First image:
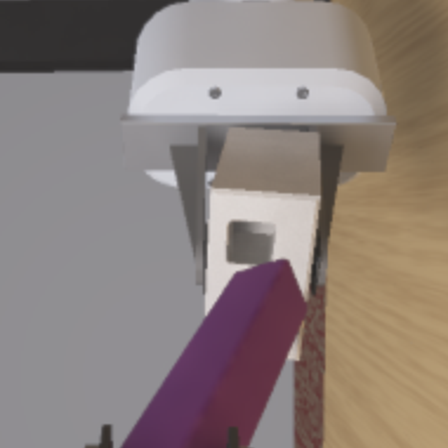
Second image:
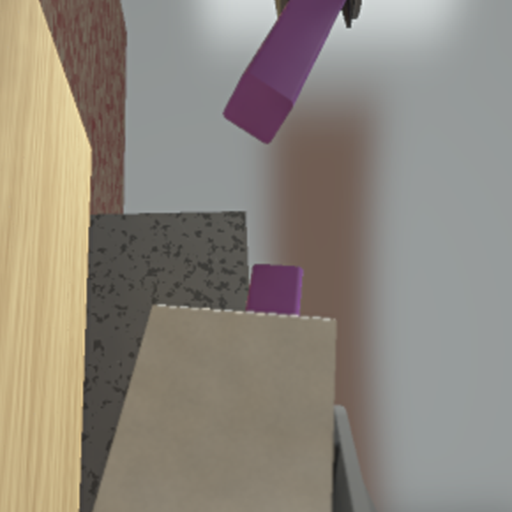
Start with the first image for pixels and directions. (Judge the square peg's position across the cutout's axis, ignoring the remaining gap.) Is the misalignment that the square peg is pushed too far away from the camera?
No

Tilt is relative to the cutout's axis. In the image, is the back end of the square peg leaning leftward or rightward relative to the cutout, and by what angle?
Leftward, 11°

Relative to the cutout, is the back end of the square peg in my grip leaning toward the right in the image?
No

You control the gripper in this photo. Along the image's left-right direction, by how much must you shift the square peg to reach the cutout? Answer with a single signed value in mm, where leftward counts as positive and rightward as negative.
+7.4 mm

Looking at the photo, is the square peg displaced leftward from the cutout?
No

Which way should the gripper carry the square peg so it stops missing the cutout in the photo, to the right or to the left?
It should carry it to the left.

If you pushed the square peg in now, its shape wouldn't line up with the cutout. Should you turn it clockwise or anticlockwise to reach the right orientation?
Turn it clockwise.

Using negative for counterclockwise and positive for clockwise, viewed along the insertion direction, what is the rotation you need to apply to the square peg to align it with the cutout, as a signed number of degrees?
+27°
